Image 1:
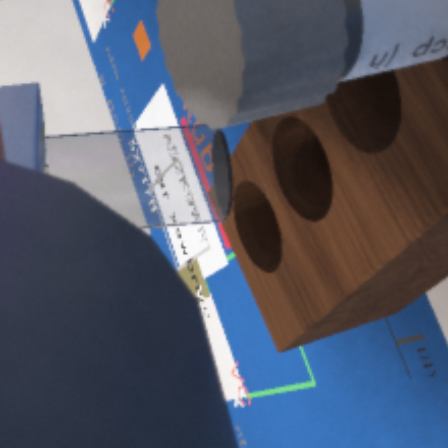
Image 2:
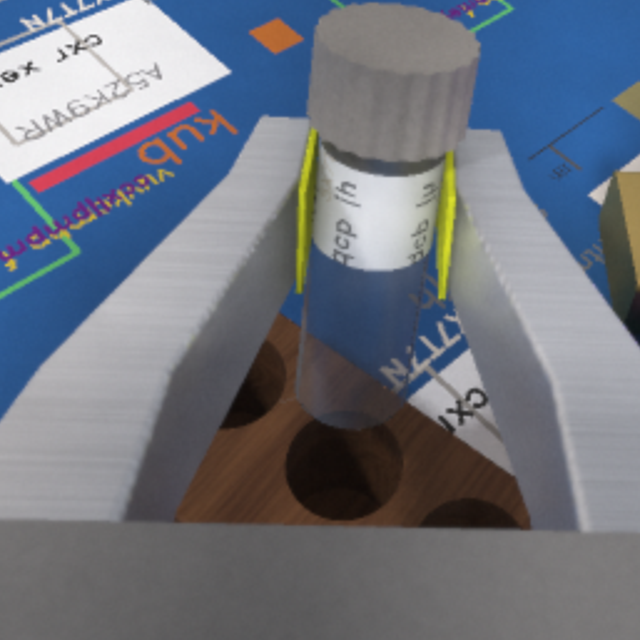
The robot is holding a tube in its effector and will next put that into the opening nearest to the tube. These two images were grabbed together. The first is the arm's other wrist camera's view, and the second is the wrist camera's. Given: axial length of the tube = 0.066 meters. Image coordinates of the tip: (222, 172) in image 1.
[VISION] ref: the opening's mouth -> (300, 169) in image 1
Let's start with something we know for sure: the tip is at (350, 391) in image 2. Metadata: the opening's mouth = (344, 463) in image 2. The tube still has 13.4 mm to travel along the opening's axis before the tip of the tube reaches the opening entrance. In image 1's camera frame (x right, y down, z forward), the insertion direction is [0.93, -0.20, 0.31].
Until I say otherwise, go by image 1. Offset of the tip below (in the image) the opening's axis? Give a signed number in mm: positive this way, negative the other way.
-3

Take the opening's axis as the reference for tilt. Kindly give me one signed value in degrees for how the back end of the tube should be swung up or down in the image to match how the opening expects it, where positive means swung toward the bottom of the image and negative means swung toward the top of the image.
+9.9°

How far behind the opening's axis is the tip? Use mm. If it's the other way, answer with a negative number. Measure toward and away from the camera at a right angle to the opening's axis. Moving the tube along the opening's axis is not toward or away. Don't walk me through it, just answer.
+5

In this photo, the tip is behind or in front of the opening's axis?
behind

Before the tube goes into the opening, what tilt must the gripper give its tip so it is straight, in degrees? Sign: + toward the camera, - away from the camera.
-11.8°

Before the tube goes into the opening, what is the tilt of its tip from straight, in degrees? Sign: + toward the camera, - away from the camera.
+11.8°
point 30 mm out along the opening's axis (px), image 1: (154, 208)
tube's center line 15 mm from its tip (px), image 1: (142, 178)
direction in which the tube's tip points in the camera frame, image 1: [0.99, -0.07, 0.08]
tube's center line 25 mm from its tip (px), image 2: (367, 271)
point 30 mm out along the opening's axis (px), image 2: (354, 366)
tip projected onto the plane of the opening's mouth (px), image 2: (346, 432)
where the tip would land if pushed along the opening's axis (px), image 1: (284, 156)
